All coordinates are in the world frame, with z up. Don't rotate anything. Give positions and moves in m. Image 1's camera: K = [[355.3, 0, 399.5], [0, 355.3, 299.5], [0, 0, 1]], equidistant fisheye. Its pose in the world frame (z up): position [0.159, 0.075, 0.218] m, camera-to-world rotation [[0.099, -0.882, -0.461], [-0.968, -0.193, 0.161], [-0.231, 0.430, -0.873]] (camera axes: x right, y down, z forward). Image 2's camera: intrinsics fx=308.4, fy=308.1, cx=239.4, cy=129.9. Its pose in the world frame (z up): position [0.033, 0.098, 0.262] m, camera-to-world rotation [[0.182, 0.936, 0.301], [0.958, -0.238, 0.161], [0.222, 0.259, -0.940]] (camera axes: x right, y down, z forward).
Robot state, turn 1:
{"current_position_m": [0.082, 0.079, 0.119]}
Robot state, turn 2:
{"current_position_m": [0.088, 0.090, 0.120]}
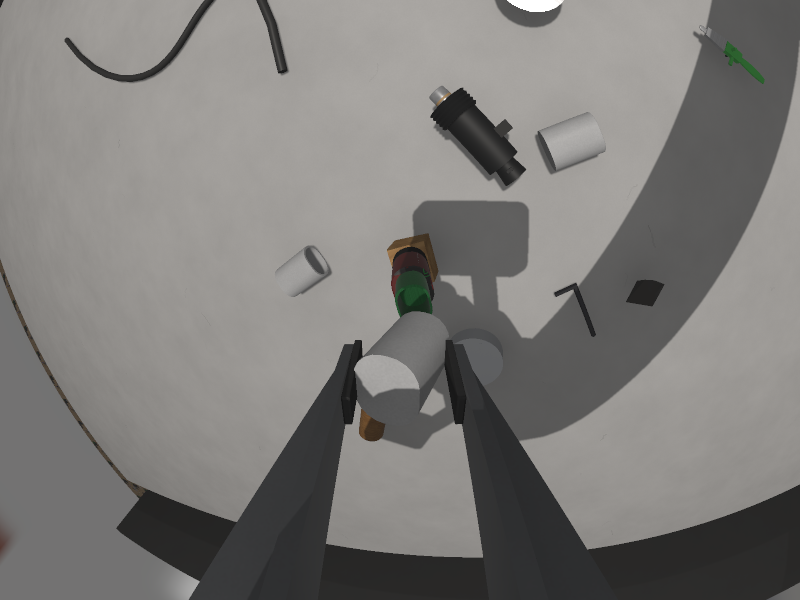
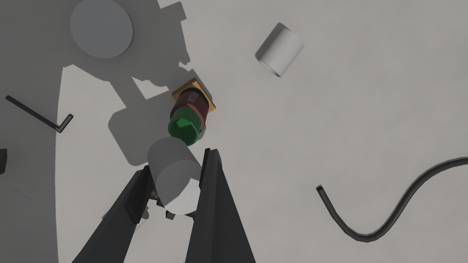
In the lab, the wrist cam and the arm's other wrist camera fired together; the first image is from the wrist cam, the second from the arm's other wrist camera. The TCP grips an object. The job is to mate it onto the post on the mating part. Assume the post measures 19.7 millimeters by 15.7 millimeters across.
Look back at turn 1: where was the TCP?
[0.082, 0.079, 0.119]
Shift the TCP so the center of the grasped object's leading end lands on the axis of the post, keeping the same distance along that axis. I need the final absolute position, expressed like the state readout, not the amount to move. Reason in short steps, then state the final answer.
Now at [0.088, 0.090, 0.120]
Move by [0.000, 0.002, 0.000]
x: 0.088 + 0.000 = 0.088
y: 0.090 + 0.002 = 0.092
z: 0.120 + 0.000 = 0.120
Answer: [0.088, 0.092, 0.120]
